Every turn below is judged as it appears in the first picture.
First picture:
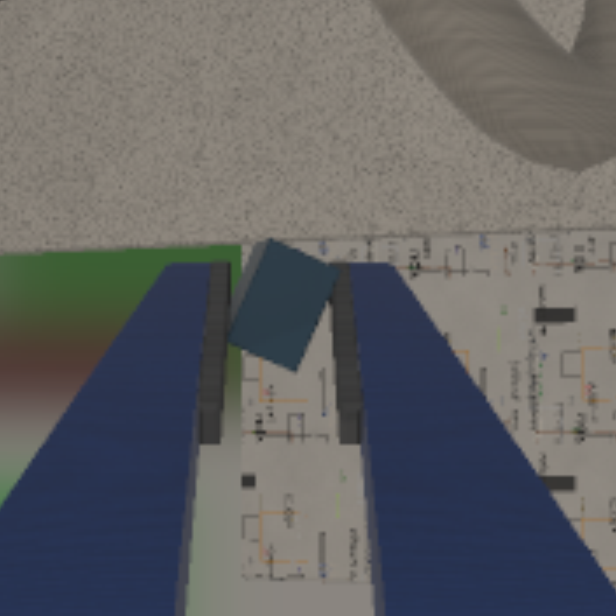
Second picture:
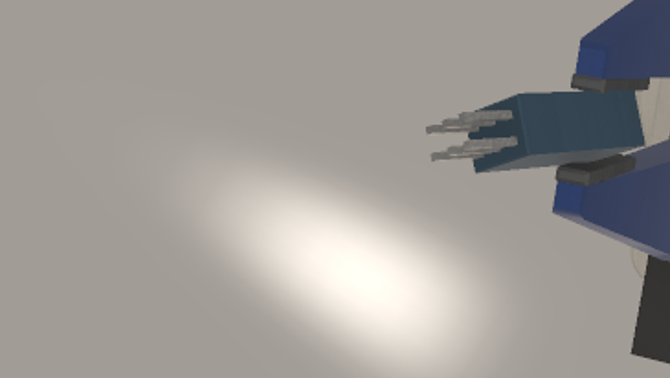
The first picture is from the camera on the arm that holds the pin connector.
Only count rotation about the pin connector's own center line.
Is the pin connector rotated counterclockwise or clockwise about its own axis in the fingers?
clockwise
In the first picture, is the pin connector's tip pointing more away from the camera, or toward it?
away
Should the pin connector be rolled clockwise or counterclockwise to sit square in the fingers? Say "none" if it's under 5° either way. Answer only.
counterclockwise
